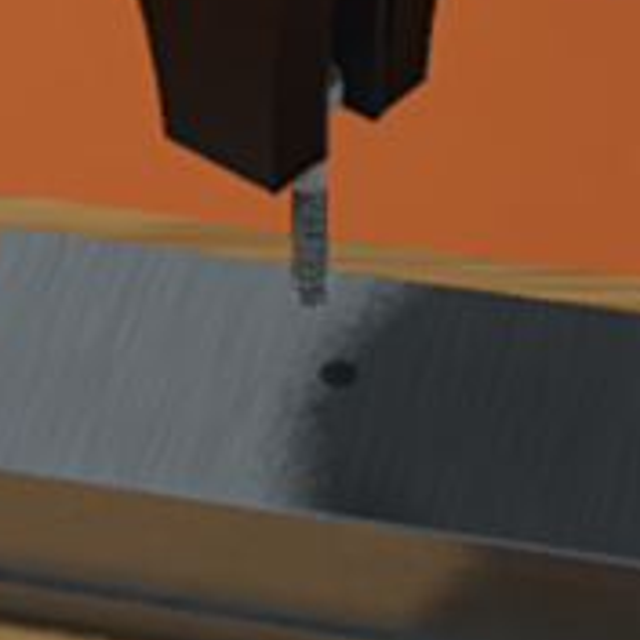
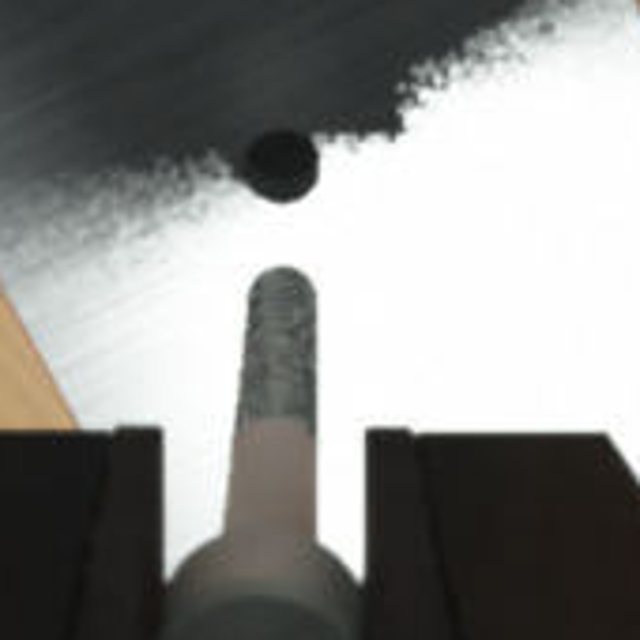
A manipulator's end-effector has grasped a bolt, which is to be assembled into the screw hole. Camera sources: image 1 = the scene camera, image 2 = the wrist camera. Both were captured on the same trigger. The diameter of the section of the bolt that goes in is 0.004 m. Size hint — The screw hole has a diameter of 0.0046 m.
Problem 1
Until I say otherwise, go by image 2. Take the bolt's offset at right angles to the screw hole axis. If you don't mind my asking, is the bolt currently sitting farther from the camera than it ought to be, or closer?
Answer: farther
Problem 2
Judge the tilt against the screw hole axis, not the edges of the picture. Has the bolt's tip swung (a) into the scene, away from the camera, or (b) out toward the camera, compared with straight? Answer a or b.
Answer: b
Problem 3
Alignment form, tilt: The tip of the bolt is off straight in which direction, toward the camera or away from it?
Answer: The tip is off straight by 2° toward the camera.
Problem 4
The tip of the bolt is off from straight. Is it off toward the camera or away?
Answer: toward
